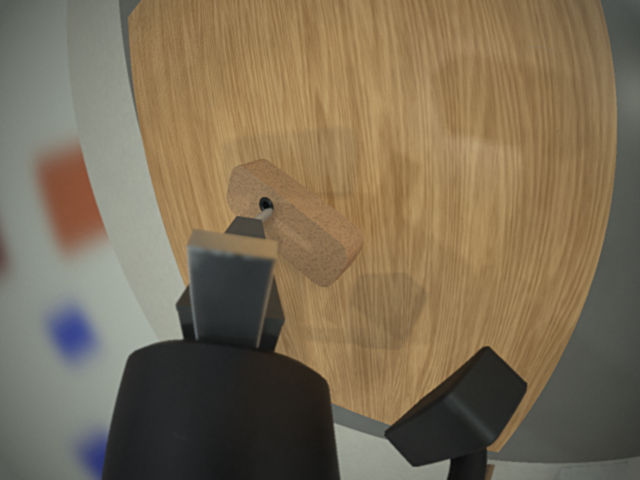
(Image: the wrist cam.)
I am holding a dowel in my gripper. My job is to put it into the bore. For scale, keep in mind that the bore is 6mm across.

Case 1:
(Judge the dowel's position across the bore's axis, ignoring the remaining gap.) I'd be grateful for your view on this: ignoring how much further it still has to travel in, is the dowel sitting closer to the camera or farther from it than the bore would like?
closer
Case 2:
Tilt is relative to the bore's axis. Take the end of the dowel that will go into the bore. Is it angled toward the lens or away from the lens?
Toward the lens
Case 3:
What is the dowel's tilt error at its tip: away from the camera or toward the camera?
The tip is off by 9.1° toward the camera.
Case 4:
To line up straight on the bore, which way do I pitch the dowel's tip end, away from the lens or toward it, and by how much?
Away from the lens, 9.1°
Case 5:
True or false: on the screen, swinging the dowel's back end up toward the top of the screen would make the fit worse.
False
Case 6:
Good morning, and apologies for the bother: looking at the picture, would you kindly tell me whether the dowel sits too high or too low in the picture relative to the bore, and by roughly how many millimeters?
Too low, by 3.7 mm
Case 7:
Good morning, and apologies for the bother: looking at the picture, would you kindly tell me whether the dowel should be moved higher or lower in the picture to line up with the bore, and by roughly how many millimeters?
Higher, by 3.7 mm
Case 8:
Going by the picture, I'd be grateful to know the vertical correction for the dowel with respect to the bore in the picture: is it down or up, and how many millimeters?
Up, 3.7 mm
